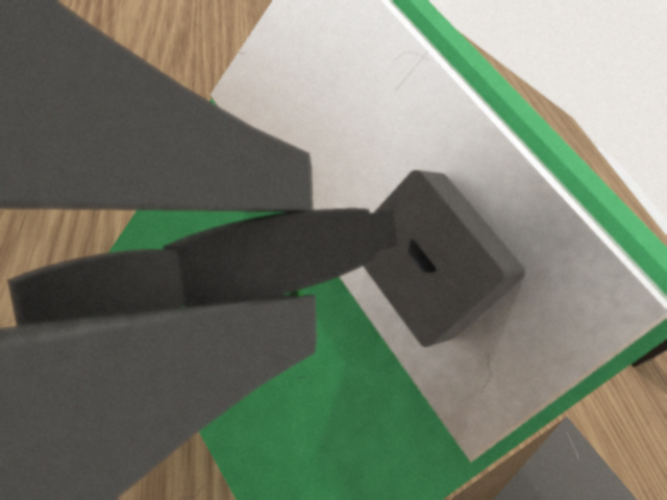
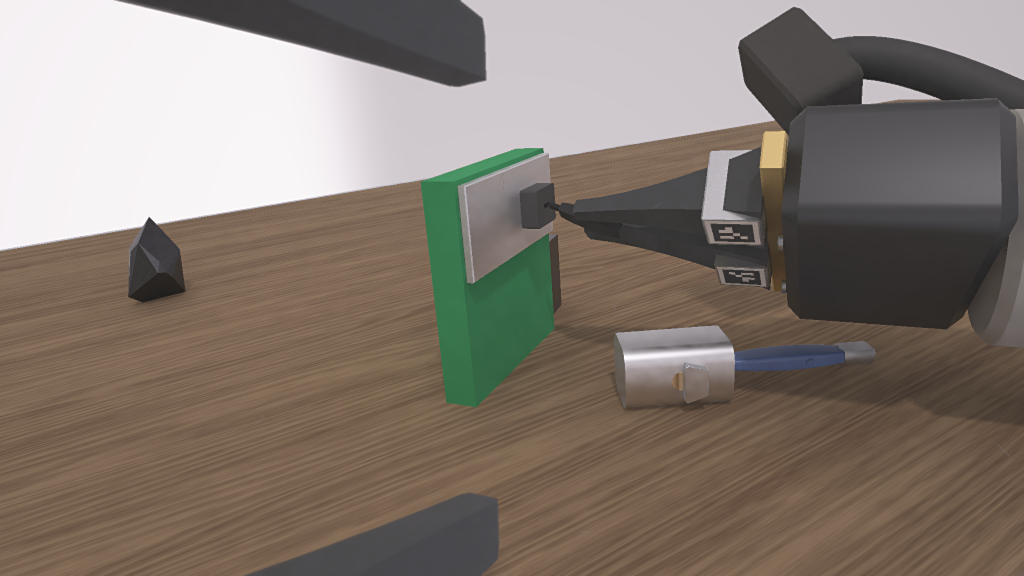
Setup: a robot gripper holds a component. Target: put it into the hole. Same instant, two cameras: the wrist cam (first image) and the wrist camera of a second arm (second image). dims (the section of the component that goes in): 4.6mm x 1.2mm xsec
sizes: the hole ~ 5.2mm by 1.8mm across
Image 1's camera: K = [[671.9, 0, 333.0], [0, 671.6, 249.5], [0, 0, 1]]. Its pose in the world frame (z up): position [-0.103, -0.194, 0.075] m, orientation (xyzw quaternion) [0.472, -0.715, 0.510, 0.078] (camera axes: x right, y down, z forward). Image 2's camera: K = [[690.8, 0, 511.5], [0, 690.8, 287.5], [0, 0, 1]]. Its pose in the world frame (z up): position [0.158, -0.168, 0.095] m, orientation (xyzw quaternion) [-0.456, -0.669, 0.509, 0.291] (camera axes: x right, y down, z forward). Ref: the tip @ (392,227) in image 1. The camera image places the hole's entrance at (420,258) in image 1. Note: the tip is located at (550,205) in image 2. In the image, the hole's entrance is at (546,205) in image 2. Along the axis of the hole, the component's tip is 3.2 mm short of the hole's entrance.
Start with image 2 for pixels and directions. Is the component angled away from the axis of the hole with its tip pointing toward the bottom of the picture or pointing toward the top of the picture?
up

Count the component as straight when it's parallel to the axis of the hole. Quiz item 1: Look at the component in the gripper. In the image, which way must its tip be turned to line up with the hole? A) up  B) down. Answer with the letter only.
B

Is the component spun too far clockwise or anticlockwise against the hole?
clockwise

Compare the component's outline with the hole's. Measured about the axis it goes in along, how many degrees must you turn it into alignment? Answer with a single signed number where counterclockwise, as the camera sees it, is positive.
+41 degrees

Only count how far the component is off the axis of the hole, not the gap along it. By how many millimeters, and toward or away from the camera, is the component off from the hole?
4.4 mm toward the camera.

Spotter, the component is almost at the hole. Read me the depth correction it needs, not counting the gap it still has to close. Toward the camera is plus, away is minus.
-4.4 mm
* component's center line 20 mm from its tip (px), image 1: (251,258)
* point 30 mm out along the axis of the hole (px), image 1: (251,273)
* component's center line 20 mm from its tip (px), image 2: (599,223)
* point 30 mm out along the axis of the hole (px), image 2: (624,206)
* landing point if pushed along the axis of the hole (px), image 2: (542,205)
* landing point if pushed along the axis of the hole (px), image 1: (405,227)

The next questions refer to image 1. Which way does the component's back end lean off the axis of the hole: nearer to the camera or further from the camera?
further
